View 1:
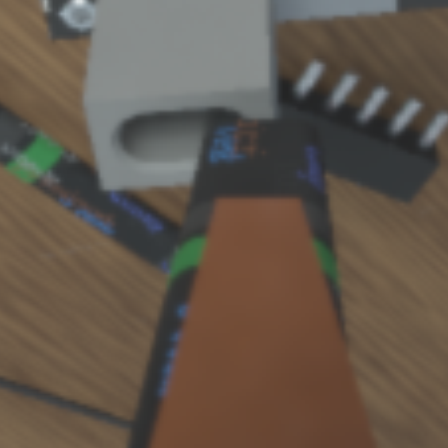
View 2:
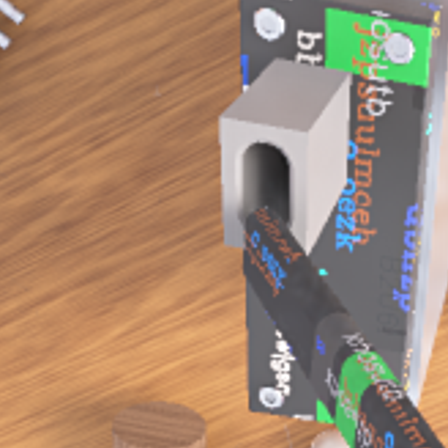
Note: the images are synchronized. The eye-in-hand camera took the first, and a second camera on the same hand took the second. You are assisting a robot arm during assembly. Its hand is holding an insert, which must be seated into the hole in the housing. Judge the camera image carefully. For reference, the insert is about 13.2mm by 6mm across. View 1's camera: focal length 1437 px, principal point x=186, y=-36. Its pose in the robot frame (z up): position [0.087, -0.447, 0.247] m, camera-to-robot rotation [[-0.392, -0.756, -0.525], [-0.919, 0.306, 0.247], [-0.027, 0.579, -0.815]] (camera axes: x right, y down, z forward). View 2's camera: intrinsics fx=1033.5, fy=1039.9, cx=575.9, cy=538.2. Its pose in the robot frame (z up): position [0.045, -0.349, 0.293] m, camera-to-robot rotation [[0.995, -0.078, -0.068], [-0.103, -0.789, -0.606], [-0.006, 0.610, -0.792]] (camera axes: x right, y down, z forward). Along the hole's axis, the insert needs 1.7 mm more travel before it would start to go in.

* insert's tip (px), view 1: x=262, y=145
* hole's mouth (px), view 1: x=183, y=140
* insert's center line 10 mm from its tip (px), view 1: x=260, y=166
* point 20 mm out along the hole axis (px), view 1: x=178, y=275
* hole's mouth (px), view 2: x=264, y=190
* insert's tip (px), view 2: x=262, y=246
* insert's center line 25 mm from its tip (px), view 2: x=310, y=320
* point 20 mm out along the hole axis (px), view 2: x=231, y=238
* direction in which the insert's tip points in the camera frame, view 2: [-0.48, -0.61, 0.62]
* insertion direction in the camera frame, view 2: [0.01, -0.61, 0.79]
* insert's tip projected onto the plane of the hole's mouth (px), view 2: x=264, y=242
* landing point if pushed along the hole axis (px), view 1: x=261, y=135
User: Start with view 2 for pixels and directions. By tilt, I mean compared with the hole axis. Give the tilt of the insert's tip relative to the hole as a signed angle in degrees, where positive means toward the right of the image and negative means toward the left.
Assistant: -29°
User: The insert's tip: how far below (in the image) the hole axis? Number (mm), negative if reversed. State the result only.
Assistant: 8.6
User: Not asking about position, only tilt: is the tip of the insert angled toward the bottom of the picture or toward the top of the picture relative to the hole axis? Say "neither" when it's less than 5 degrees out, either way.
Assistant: up
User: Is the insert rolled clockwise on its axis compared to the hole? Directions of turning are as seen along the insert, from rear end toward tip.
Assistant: yes
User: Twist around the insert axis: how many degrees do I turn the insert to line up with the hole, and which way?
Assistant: 5°, counterclockwise
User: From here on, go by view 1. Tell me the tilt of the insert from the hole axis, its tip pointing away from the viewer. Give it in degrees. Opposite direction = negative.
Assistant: 30
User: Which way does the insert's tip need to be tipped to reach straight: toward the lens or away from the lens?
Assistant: Toward the lens, by 30°.
